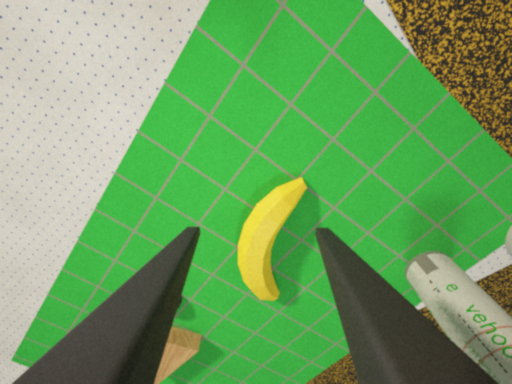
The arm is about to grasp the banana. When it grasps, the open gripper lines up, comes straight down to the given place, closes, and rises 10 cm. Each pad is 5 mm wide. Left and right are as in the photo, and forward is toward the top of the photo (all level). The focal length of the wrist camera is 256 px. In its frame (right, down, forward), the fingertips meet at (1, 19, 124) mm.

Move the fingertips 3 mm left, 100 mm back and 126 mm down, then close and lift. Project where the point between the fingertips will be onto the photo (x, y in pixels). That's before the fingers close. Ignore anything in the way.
(255, 243)

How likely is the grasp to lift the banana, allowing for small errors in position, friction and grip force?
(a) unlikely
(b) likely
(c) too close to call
b
